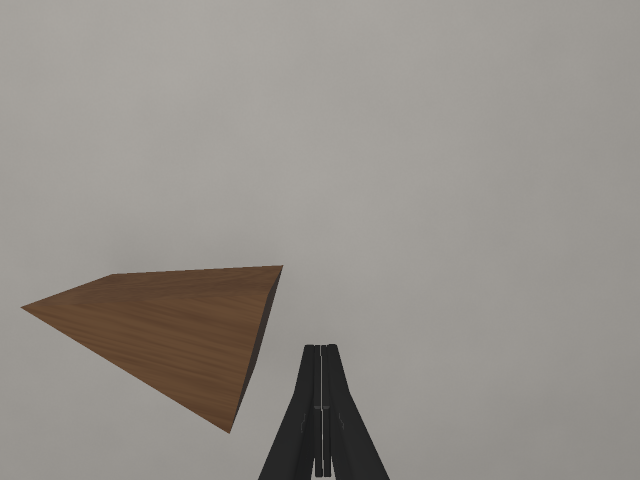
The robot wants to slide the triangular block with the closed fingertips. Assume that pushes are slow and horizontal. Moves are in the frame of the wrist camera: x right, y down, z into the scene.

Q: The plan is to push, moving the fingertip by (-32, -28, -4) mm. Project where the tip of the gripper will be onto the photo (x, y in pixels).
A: (238, 302)

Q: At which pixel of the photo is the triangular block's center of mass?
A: (199, 321)

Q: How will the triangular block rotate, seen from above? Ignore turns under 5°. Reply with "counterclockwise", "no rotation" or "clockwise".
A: counterclockwise
